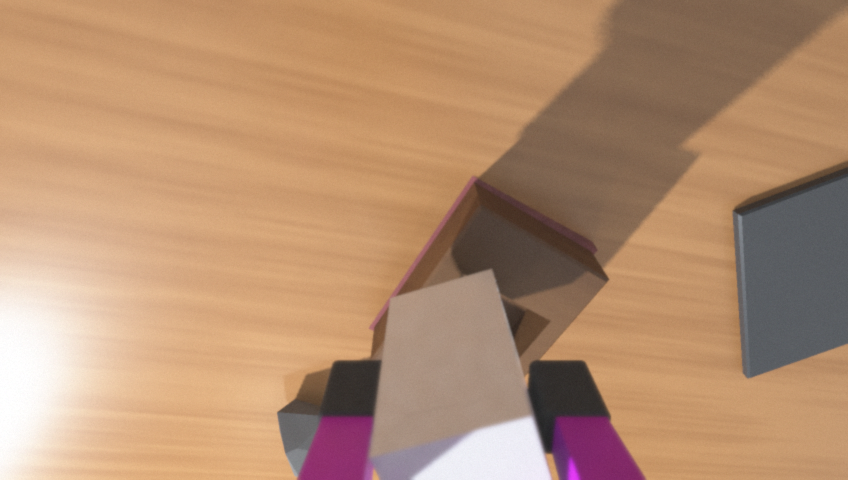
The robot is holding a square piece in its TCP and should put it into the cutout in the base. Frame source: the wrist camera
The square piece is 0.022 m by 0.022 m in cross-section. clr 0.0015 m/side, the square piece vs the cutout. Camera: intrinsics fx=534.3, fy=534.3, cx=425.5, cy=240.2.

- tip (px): (455, 327)
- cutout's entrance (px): (477, 336)
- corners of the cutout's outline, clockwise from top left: (462, 273), (551, 321), (491, 391), (406, 350)
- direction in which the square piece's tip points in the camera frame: [0.00, -0.38, 0.93]
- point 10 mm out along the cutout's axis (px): (482, 362)
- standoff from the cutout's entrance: 1.0 cm
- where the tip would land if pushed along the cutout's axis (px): (452, 302)

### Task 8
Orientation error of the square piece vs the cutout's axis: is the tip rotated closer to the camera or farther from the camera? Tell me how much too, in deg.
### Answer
4 degrees farther

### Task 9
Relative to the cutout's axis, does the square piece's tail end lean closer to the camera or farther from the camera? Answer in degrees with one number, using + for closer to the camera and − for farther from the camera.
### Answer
+4

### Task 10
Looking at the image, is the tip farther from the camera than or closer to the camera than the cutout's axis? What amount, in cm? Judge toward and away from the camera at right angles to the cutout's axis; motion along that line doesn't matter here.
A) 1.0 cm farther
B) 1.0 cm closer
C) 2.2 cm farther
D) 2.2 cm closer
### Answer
B

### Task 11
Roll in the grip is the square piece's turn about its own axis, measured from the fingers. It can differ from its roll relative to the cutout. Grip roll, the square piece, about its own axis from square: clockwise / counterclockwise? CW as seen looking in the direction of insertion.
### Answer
counterclockwise

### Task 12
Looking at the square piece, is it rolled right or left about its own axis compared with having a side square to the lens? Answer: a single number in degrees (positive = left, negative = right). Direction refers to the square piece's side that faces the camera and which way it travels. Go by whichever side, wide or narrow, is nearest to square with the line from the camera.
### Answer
+12

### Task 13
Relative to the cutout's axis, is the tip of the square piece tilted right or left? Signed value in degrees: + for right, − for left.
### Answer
0
